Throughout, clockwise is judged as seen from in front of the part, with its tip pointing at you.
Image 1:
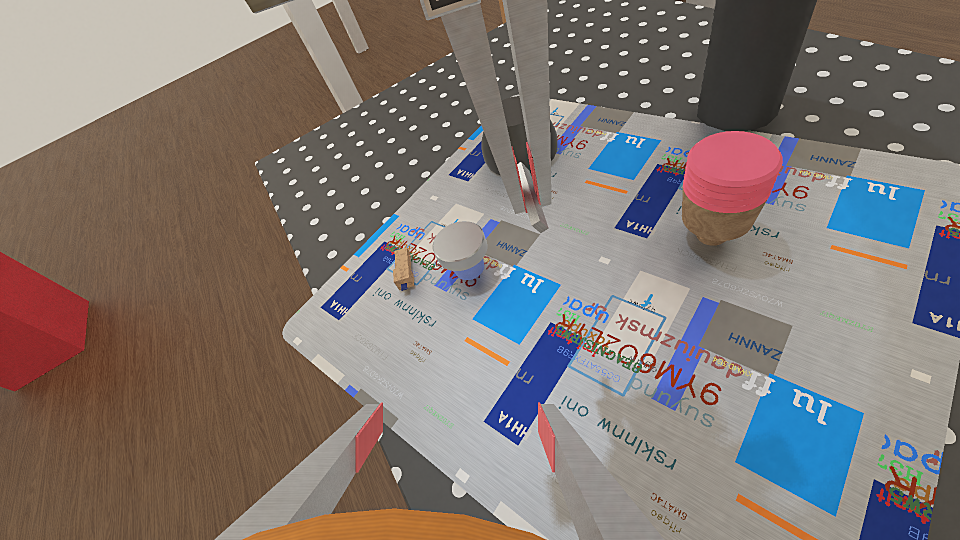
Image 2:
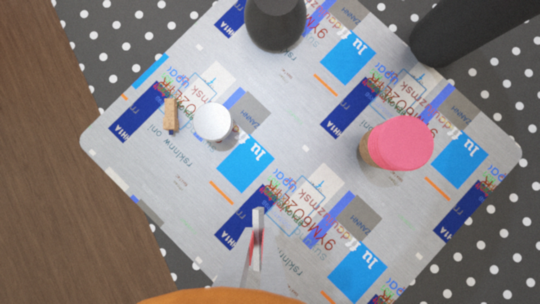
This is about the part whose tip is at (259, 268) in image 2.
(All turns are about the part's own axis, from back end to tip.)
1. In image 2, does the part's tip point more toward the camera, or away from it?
away
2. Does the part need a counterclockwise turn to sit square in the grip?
no
